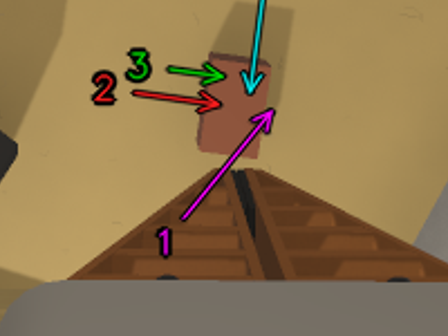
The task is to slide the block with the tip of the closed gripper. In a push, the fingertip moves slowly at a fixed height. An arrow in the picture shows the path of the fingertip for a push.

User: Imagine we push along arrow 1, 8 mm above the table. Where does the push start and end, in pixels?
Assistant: From (183, 218) to (271, 112)

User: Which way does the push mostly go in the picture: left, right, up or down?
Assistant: up

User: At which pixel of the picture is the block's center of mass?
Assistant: (232, 104)

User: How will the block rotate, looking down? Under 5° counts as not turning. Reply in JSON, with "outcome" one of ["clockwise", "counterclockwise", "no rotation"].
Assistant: {"outcome": "counterclockwise"}
